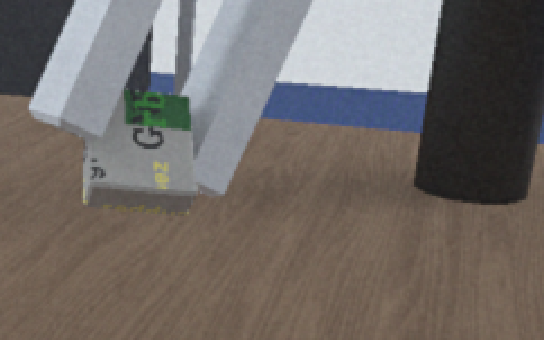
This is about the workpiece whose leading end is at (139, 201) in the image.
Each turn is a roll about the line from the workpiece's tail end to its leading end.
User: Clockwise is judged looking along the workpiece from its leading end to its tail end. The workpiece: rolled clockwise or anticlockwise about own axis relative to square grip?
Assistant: anticlockwise
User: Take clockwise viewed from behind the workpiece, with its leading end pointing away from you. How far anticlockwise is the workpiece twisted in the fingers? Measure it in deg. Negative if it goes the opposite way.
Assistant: -26
